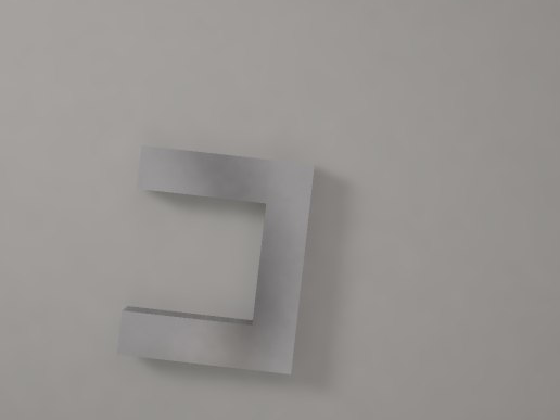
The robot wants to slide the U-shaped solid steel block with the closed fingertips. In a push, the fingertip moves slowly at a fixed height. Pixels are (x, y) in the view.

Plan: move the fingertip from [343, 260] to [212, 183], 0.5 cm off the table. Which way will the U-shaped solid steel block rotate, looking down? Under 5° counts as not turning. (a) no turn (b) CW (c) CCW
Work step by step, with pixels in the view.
In the view, it goes mostly left.
The center of mass is at [233, 259].
The push's line passes above the center of mass.
Pushing left, above the center of mass, turns it counterclockwise.
Answer: c
